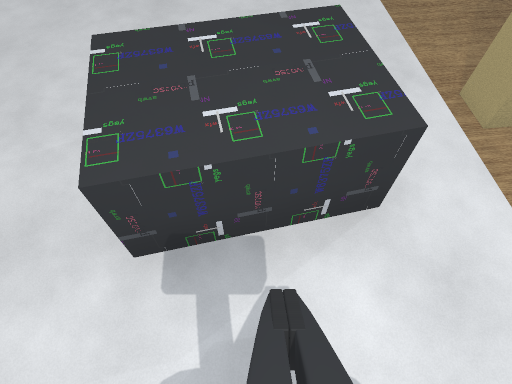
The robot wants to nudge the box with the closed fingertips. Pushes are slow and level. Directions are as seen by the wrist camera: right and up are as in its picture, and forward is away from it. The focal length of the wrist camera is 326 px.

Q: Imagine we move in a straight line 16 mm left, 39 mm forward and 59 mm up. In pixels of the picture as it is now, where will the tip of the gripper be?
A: (250, 183)

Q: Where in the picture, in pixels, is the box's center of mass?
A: (242, 124)

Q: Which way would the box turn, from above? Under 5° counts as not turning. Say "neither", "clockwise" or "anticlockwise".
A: neither

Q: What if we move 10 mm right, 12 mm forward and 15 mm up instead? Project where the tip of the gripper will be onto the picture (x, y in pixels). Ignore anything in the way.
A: (300, 267)

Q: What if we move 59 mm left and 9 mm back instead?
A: (150, 313)

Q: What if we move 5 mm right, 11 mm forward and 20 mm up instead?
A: (289, 259)

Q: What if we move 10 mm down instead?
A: (282, 326)
